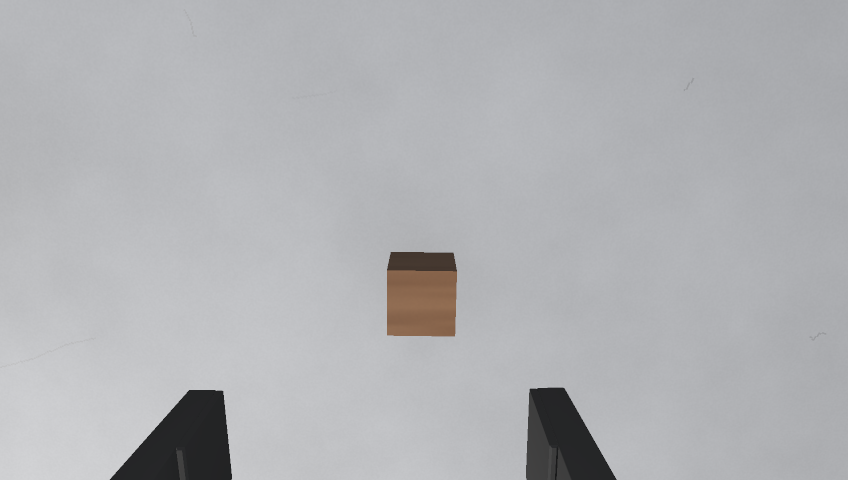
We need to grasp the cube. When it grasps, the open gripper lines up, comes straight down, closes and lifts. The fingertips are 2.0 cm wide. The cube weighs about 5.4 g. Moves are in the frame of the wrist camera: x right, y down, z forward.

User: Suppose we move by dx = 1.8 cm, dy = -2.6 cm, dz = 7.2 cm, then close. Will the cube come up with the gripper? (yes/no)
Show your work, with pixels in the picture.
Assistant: Open fingertips: [358, 282] and [544, 281]
Their height above the table: 0.3 cm
Way in: clear.
The fingers overlap it by 1.7 cm from their tips.
Width at the pads: 2.0 cm
Once gripped, the pads press on it head-on.
Weight: about 5.4 g
Center of mass: [421, 292], 0.3 cm horizontally from the middle of where it's gripped
The pads can hold that.
Answer: yes

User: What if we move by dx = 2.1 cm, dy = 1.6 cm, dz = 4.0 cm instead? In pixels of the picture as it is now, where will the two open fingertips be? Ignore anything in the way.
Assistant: [355, 445] and [577, 443]

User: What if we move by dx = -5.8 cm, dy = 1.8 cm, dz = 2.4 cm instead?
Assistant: [28, 475] and [275, 474]
